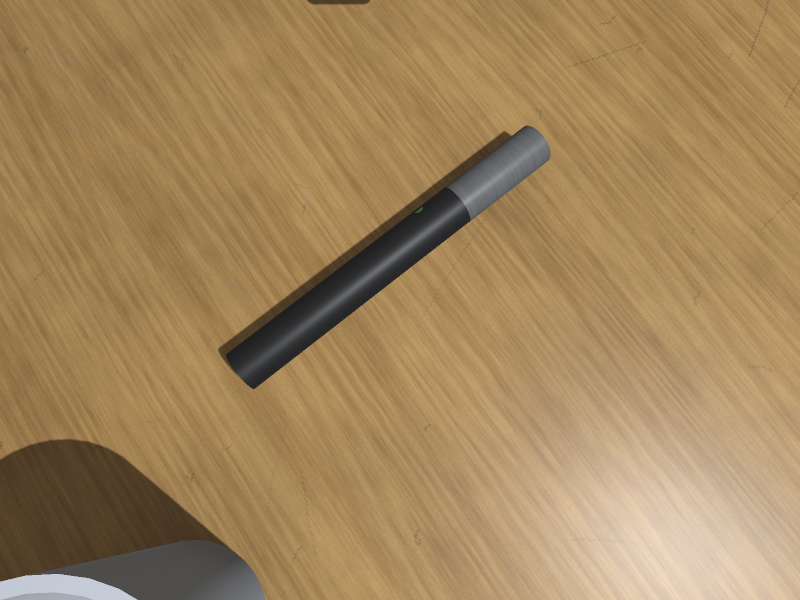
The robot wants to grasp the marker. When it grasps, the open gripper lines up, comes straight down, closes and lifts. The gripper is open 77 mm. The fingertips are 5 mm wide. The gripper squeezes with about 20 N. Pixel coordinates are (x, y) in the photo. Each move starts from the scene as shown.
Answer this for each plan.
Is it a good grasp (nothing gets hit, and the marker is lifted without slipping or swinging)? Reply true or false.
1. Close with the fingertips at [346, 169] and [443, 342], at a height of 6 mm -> true
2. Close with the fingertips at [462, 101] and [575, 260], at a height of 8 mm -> true
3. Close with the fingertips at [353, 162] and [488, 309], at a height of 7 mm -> true
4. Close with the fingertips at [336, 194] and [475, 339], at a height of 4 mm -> true
